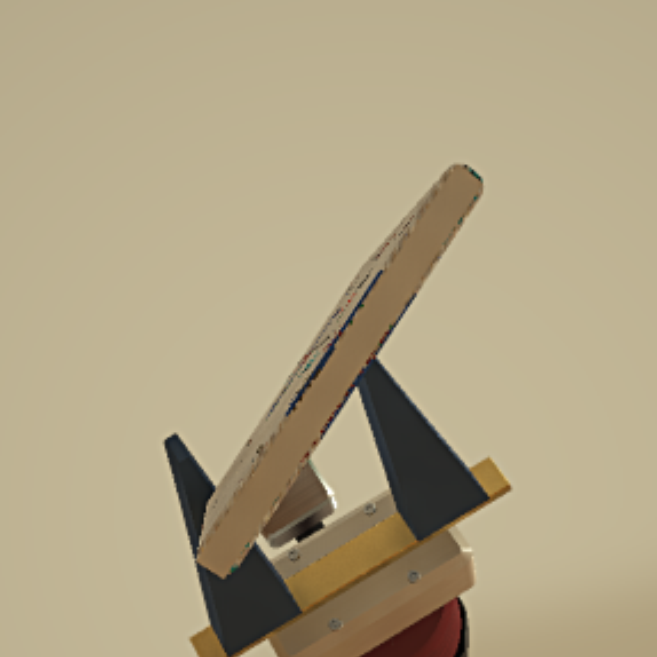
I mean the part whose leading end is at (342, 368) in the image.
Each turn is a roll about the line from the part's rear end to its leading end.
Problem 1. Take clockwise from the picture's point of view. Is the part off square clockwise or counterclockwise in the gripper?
Counterclockwise
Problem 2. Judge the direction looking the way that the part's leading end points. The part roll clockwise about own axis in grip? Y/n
Yes
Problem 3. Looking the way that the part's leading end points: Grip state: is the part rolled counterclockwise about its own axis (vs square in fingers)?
No
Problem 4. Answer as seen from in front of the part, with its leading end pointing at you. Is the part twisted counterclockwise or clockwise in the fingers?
Counterclockwise
